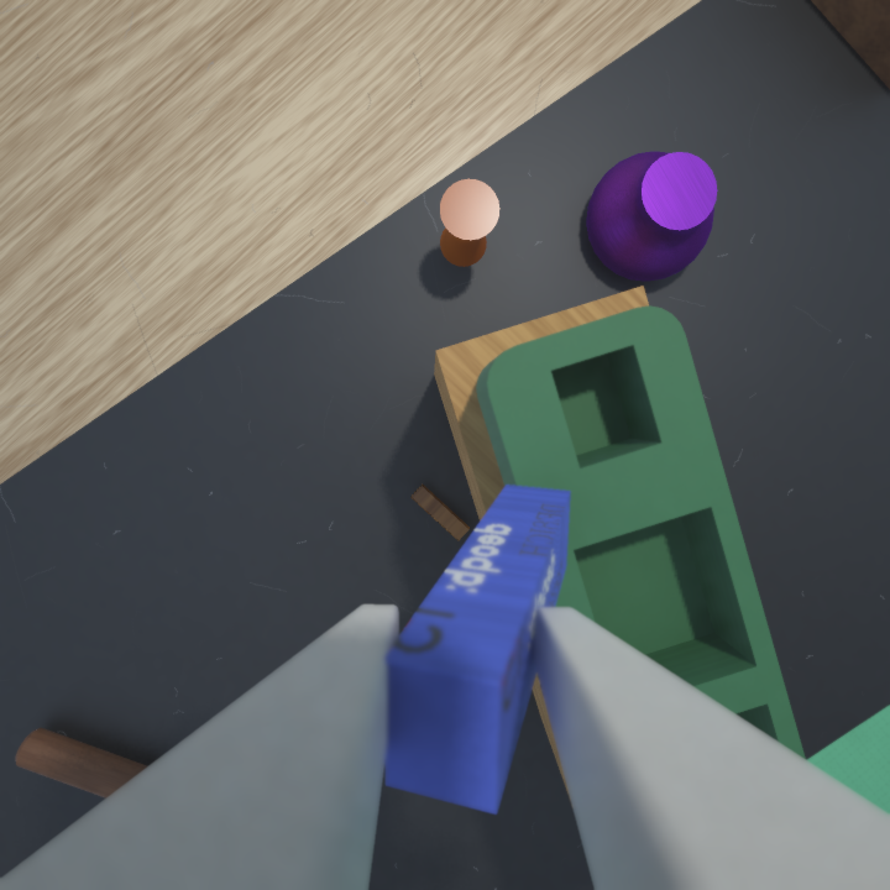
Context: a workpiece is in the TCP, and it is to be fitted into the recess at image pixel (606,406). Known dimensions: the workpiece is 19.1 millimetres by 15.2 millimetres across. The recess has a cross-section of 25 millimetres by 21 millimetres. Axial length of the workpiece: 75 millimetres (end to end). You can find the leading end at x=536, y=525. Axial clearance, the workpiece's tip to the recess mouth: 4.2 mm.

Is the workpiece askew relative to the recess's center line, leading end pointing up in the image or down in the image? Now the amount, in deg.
up, 10 degrees

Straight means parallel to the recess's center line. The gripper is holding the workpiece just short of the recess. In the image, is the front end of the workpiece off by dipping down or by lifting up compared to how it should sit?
up

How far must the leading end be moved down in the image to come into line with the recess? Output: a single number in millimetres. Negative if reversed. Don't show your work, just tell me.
-28

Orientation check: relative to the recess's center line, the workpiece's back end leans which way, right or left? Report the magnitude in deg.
left, 19 degrees

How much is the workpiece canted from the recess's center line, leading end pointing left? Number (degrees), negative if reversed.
-19

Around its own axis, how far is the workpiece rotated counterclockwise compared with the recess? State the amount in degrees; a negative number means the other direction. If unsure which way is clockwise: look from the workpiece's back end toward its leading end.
-19

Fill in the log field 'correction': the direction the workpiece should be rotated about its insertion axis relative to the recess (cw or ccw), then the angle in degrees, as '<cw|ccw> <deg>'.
ccw 19
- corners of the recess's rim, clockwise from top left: x=550, y=370, x=633, y=344, x=661, y=442, x=580, y=468
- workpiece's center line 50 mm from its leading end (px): x=486, y=635
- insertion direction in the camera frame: [-0.02, -0.06, 1.00]
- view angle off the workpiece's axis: 23 degrees
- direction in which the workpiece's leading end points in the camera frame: [0.30, -0.24, 0.92]
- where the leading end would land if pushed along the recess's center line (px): x=533, y=522
